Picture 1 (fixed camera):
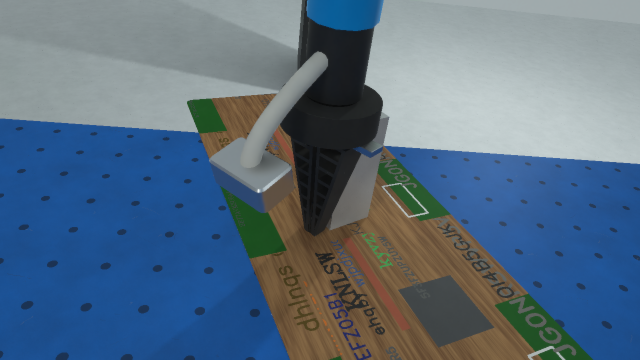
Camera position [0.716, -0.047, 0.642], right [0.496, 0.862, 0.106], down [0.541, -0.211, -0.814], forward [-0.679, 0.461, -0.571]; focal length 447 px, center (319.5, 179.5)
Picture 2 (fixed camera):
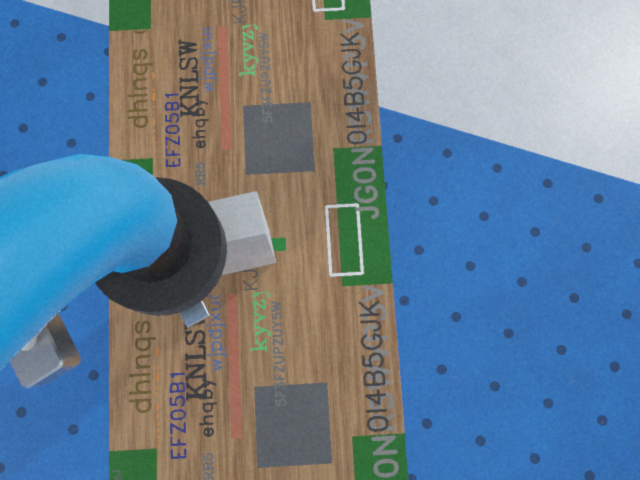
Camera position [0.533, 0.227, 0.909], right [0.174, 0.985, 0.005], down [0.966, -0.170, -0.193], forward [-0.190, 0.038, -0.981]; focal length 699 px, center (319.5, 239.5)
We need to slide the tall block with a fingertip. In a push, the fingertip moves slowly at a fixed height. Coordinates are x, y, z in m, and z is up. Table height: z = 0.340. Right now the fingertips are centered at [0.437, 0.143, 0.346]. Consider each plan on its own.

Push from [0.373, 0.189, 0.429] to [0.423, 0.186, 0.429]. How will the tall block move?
It starts to tip over.

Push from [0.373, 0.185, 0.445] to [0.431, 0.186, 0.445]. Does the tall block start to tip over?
Yes.
